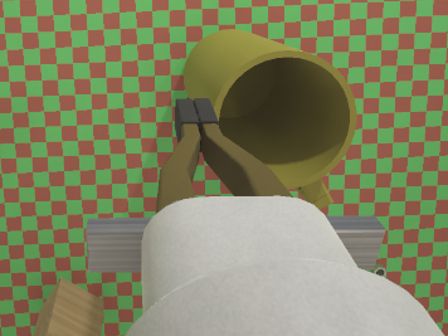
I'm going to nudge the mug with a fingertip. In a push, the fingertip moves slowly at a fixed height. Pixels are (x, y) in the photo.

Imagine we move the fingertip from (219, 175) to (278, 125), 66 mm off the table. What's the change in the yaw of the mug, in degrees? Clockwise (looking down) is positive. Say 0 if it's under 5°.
-29
